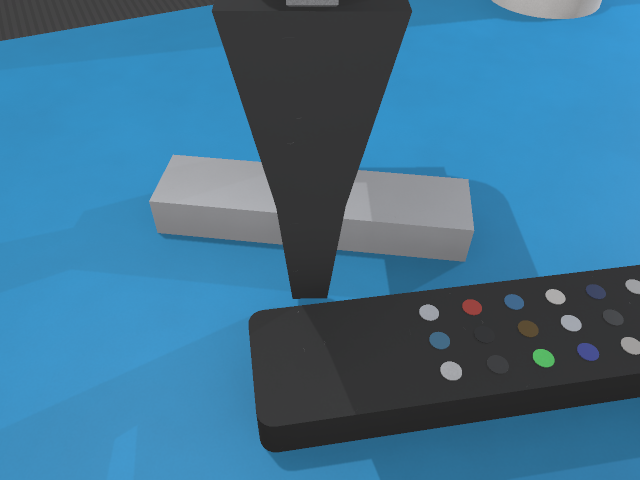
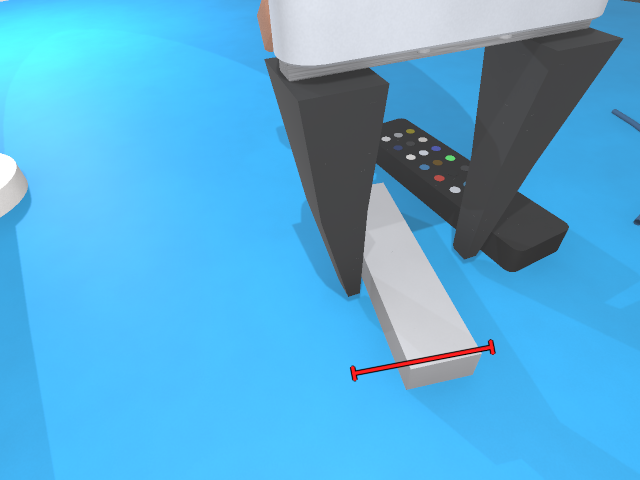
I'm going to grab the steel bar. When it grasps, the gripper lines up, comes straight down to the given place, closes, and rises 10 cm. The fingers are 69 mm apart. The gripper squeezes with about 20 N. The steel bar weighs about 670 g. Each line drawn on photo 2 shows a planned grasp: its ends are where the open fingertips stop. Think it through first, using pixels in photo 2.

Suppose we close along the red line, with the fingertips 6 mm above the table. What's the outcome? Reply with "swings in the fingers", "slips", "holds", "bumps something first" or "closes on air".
Open fingertips: [353, 373] and [491, 347]
Way in: clear.
The fingers overlap it by 12 mm from their tips.
Width at the pads: 33 mm
Once gripped, the pads press on it head-on.
Weight: about 670 g
Center of mass: [392, 266], 59 mm horizontally from the middle of where it's gripped
That's more twist than the pads can resist.
Answer: swings in the fingers
